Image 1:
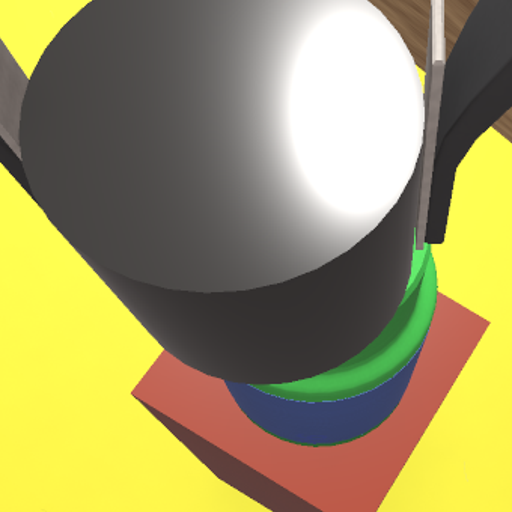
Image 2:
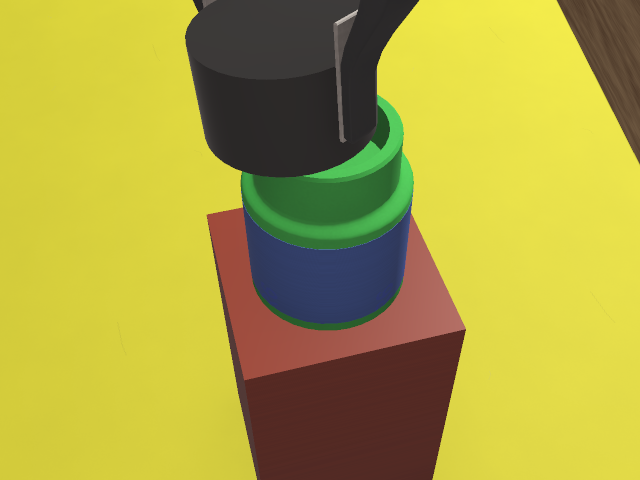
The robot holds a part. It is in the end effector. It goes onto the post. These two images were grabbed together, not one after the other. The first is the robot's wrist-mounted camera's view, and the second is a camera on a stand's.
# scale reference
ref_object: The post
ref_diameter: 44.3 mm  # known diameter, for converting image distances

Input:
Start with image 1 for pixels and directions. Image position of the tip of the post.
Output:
[311, 221]
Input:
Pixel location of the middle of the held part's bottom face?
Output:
[269, 250]
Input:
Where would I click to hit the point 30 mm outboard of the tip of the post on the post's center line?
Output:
[304, 83]
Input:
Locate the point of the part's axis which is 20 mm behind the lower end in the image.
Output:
[242, 168]
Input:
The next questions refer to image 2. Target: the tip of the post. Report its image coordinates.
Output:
[326, 127]
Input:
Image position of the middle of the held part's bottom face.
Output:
[290, 122]
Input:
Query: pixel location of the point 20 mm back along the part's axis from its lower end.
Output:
[284, 61]
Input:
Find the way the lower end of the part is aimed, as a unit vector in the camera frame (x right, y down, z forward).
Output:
[0.06, 0.71, 0.70]
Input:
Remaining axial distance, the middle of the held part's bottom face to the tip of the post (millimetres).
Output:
2.3 mm
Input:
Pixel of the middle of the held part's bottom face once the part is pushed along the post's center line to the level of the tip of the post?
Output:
[291, 128]
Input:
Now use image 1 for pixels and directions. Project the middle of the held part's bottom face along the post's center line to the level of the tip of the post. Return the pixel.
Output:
[271, 257]
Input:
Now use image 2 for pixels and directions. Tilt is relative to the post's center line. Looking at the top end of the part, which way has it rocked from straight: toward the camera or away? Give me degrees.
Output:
Away from the camera, 4.1°
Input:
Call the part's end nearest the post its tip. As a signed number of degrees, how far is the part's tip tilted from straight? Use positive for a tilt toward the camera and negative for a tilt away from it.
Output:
+4.1°
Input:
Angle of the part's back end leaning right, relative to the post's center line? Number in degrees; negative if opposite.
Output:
-2.8
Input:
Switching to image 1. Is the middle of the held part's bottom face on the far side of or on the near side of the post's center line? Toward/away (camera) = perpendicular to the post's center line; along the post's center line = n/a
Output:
near side
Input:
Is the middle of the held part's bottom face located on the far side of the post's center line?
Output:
no
